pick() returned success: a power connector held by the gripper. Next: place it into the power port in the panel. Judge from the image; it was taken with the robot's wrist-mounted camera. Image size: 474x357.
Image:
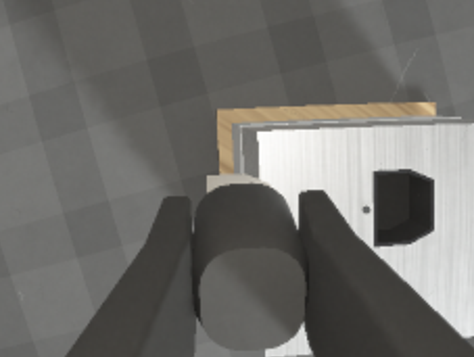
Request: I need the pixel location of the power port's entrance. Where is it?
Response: x=404, y=207
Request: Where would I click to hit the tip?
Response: x=239, y=208
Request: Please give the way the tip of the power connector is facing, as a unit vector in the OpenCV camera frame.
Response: [0.04, -0.30, 0.95]
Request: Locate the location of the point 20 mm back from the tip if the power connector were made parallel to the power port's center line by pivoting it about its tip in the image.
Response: x=247, y=224
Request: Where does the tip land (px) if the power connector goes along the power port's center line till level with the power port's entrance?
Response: x=238, y=206
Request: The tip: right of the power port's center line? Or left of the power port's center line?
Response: Left
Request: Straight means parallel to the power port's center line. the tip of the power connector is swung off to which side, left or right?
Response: right
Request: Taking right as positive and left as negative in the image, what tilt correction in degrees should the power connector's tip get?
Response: -1.8°
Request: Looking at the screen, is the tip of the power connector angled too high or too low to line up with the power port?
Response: Too high
